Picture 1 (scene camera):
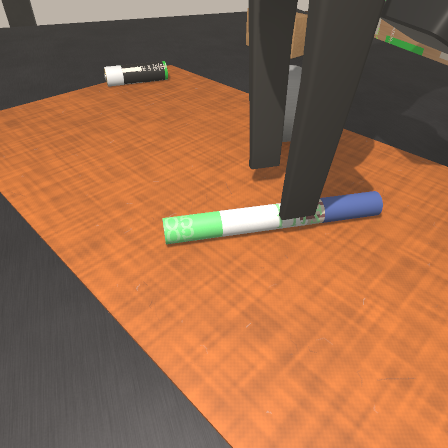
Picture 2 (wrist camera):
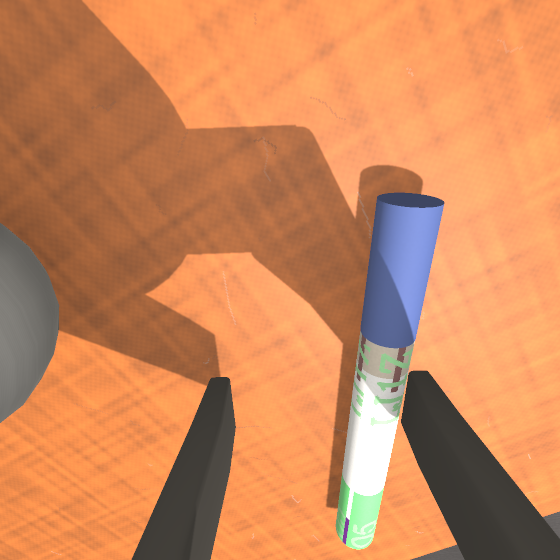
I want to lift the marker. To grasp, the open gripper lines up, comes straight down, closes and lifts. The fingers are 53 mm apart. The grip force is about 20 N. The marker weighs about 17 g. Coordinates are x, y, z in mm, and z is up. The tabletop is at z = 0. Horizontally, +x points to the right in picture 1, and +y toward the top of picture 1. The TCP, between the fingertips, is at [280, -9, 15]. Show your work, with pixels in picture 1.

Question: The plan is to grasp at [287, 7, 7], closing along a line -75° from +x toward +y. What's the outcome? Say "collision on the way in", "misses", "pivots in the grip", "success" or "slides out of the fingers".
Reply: Open fingertips: [272, 165] and [301, 206]
Their height above the table: 7 mm
Way in: a finger hits the marker at [292, 203].
Answer: collision on the way in
